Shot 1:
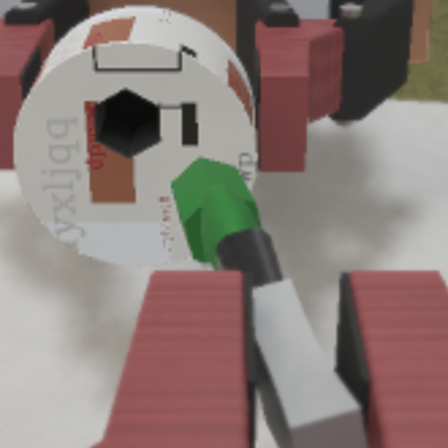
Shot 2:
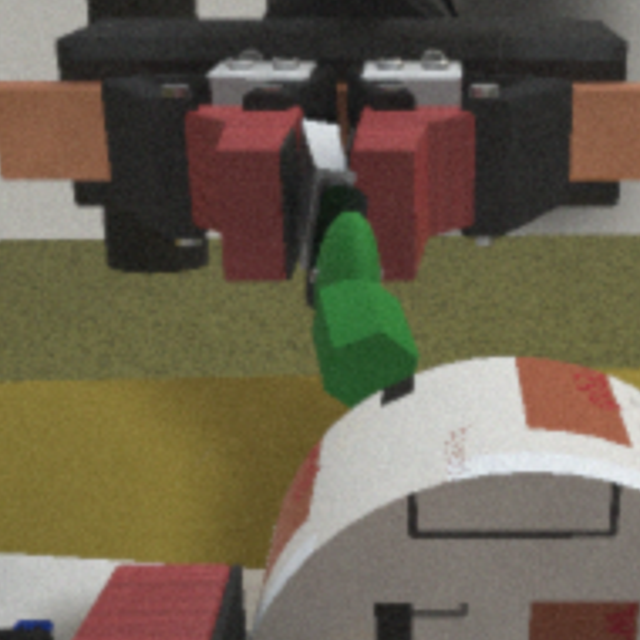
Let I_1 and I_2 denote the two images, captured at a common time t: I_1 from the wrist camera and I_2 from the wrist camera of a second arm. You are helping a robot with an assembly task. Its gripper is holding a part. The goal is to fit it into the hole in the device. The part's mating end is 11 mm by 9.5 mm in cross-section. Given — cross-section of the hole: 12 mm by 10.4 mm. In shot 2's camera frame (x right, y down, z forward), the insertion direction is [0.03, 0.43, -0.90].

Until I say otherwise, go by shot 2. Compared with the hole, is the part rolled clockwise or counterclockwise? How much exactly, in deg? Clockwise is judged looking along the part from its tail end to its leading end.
12° counterclockwise
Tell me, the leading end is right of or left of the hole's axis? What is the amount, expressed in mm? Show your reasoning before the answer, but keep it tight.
Leading end at (372,375), hole at (519,507)
Gap along the axis ≈ 28.4 mm
Pushed straight in, it lands at (359,497)
Its miss has a component of 159.7 px left
Scale that way ≈ 11.47 px/mm
Offset = 159.7 / 11.47 = 13.9 mm
Final answer: 13.9 mm left
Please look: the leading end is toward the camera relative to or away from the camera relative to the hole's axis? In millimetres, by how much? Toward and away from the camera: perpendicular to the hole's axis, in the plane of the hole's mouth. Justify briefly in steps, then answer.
Shot 2: leading end at (372,375), hole at (519,507)
Shot 1: leading end at (206,191), hole at (127,124)
Let g be the gap along the axis, d the offset away from shot 2's camera, and s the offset to the right in shot 2
s ≈ -13.9 mm
In shot 2 it looks 16.2 mm out along the axis: 0.47 g - 0.87 d - 0.12 s = 16.2
In shot 1 it looks 6.3 mm out along the axis: 0.38 g + 0.9 d + 0.24 s = 6.3
Solving: g = 28.5 mm, d = -1.3 mm
Final answer: 1.3 mm toward
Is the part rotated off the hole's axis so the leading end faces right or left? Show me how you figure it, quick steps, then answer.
Leading end at (372,375)
50 mm back along its center line: (325,215)
If it were straight, that would be at (386,245)
The difference has a component of 58.7 px left
At about 7.01 px/mm, that's 58.7 / 7.01 = 8.4 mm
Its tail end leans asin(8.4 / 50) = 10° that way, so its leading end points right
Final answer: right
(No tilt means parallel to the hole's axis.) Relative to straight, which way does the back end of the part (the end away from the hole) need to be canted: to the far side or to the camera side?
Far side
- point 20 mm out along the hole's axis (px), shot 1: (115,173)
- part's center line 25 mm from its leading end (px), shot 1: (237,261)
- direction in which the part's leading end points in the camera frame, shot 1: [-0.19, -0.36, 0.91]
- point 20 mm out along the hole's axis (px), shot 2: (506,415)
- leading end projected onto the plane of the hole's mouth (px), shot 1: (210,118)
